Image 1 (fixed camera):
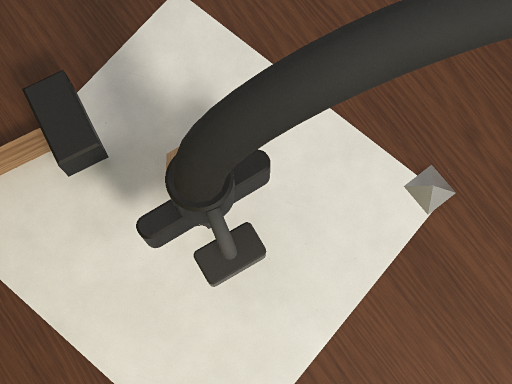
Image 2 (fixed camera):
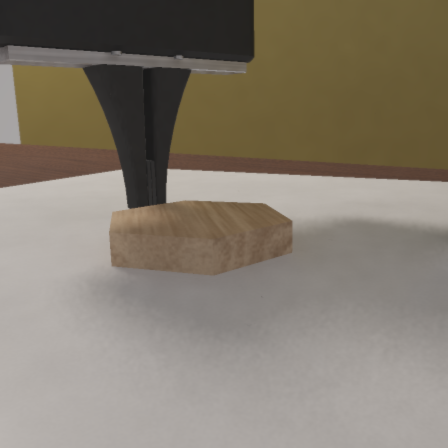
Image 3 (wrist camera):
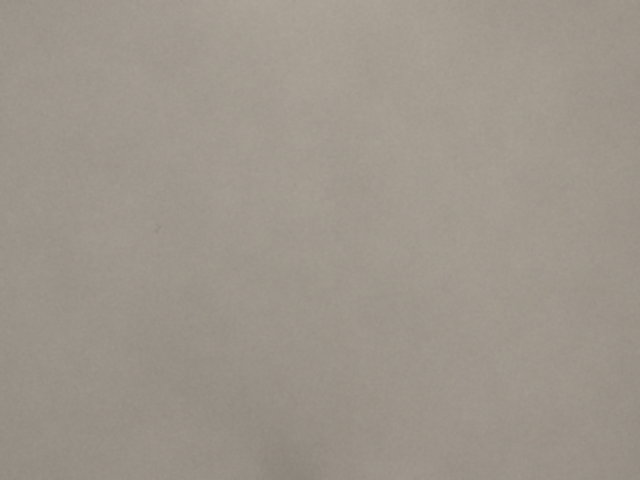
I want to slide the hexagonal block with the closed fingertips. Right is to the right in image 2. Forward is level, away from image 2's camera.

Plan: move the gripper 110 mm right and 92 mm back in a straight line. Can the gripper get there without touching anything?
No
